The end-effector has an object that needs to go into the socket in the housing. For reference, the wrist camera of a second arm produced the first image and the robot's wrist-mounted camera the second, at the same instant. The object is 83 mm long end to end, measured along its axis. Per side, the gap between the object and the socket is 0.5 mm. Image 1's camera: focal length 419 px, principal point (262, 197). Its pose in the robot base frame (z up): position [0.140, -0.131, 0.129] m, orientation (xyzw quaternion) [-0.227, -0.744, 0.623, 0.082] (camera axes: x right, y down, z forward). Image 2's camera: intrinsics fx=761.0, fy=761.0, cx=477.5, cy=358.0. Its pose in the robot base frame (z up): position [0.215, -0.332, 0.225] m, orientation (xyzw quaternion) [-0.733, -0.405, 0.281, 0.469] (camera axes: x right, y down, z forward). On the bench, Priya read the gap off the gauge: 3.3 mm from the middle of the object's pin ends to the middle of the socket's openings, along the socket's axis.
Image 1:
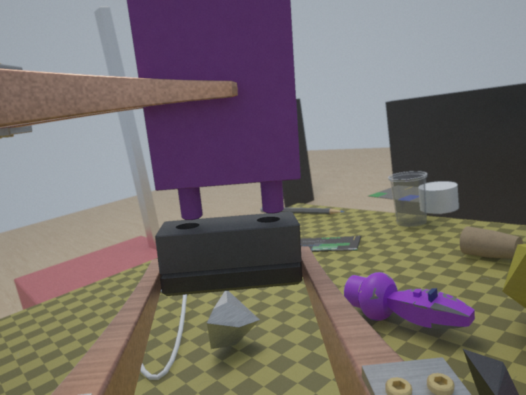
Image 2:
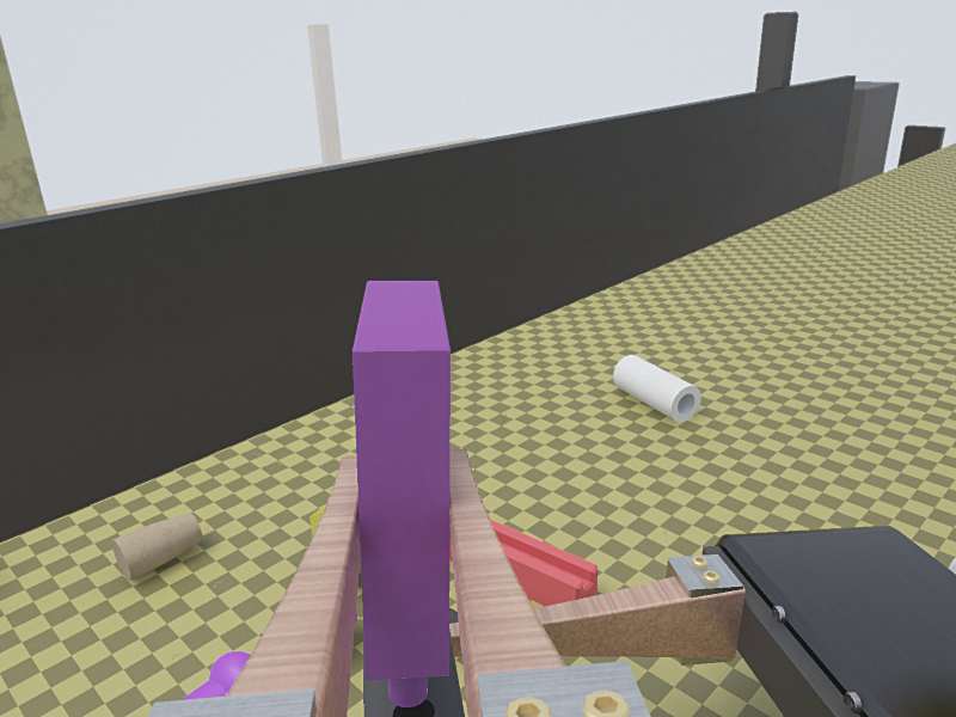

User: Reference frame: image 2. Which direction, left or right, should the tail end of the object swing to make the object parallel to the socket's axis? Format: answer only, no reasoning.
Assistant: left
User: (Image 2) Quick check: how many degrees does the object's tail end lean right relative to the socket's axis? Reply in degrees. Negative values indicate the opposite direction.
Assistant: 4
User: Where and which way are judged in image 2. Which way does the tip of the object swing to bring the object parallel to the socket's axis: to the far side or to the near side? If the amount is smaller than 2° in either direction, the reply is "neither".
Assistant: neither
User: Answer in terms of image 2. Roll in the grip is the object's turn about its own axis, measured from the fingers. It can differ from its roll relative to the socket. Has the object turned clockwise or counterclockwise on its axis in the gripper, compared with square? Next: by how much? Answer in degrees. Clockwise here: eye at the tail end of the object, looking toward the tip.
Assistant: 0°
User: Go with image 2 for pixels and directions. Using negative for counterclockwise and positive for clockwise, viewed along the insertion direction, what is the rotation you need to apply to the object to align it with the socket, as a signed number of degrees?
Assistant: -3°
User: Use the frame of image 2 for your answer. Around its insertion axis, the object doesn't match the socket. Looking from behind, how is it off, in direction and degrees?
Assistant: Clockwise by 3°
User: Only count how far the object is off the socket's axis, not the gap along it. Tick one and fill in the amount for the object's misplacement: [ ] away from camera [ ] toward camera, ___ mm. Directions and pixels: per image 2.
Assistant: Away from camera, 2.0 mm
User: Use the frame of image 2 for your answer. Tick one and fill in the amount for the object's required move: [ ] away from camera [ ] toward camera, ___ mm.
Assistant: Toward camera, 2.0 mm
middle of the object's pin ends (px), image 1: (232, 214)
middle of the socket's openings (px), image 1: (228, 222)
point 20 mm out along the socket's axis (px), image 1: (224, 171)
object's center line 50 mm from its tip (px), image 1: (219, 79)
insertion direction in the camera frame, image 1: [0.06, 0.98, 0.20]
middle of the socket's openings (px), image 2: (409, 664)
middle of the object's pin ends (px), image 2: (408, 646)
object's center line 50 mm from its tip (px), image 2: (404, 456)
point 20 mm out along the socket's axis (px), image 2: (402, 592)
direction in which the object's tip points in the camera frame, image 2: [-0.01, 0.95, 0.32]
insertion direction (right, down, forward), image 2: [0.05, 0.95, 0.31]
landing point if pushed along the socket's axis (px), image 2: (409, 658)
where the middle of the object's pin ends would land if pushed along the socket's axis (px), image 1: (233, 222)
